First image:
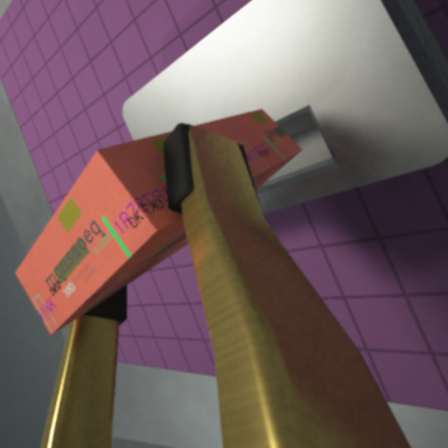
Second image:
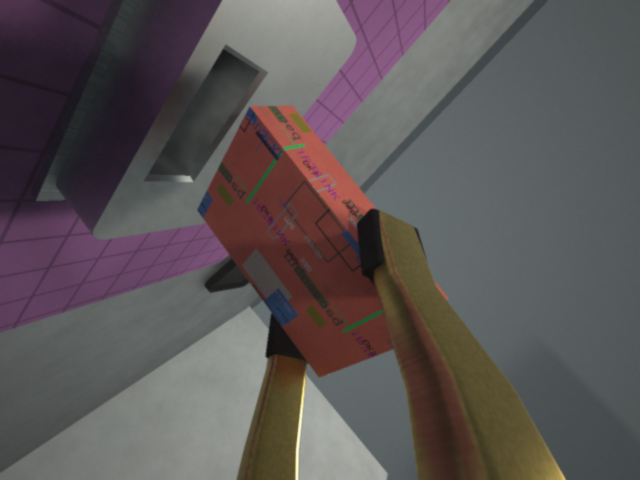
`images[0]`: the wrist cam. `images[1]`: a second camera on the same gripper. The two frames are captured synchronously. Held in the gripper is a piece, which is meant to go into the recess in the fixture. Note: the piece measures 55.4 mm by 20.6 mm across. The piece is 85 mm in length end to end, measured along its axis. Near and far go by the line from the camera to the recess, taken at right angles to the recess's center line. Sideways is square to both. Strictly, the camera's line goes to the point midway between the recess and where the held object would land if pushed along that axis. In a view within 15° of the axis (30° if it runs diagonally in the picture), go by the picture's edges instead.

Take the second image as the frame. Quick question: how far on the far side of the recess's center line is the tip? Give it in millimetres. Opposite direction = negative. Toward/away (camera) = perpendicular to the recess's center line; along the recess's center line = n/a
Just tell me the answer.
0
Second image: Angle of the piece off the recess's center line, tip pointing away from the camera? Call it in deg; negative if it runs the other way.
-2
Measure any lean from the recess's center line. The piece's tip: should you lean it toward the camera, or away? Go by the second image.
away
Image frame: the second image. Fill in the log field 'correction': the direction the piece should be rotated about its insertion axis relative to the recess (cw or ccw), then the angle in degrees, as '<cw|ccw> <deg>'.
cw 18
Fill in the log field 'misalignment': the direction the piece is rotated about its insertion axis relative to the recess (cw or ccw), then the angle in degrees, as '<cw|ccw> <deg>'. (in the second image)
ccw 18
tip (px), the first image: (232, 175)
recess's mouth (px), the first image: (258, 162)
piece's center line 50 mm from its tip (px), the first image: (158, 212)
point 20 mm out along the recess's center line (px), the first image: (235, 174)
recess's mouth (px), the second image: (206, 126)
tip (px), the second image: (240, 162)
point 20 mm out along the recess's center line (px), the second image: (237, 161)
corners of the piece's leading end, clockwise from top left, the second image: (249, 105), (292, 105), (234, 198), (196, 209)
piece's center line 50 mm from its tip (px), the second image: (318, 264)
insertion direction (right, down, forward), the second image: [-0.67, -0.73, 0.14]
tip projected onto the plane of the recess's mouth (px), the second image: (207, 125)
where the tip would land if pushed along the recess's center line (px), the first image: (257, 162)
